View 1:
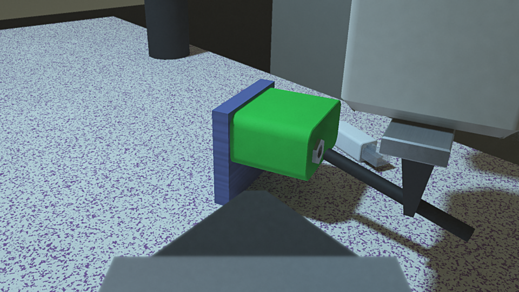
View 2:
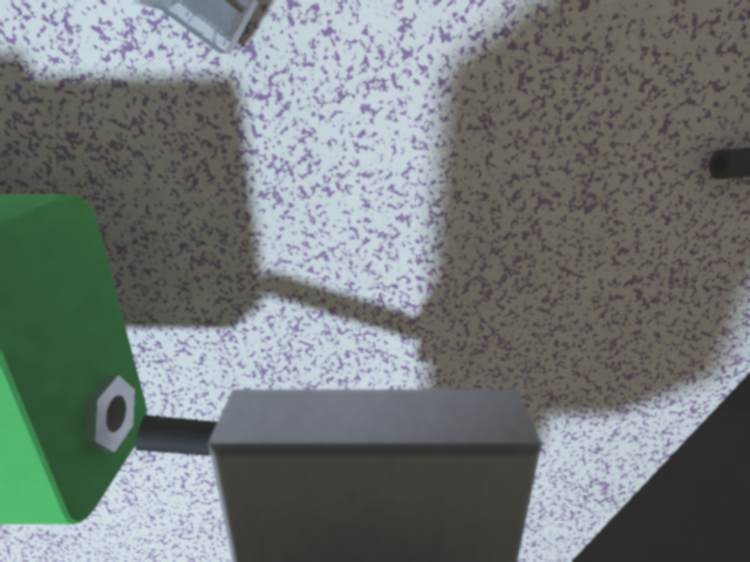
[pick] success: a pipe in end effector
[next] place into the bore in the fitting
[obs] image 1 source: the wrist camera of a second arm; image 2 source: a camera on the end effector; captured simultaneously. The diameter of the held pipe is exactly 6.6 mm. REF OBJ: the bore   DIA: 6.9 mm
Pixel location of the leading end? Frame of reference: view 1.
(326, 153)
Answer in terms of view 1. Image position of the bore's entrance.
(319, 151)
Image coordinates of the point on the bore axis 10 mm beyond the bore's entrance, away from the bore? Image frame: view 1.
(338, 156)
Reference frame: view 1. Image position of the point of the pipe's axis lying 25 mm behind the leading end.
(369, 178)
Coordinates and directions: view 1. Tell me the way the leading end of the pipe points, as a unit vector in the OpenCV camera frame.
[-0.73, -0.46, 0.51]
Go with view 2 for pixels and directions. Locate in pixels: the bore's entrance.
(116, 413)
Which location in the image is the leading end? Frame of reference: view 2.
(140, 432)
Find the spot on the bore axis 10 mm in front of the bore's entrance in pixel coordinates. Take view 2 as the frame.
(168, 413)
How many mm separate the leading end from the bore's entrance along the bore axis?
5 mm
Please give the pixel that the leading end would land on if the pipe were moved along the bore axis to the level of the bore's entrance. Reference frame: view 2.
(116, 432)
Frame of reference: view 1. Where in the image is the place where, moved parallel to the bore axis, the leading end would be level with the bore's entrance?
(318, 151)
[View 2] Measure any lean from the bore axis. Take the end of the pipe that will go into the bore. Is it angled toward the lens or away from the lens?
Toward the lens
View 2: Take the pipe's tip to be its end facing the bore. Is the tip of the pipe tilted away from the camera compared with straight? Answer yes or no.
no
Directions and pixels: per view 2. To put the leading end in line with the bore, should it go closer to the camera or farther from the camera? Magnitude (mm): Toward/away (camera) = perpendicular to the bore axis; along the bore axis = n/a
1 mm closer
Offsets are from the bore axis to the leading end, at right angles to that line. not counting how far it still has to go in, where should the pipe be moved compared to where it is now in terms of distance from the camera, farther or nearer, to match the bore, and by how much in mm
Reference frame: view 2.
nearer, 1 mm
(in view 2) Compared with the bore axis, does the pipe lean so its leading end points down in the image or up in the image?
Up
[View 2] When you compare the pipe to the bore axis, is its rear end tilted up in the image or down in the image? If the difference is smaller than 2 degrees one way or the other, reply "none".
Down
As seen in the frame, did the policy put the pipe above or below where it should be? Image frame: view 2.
Below
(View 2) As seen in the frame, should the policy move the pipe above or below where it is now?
Above
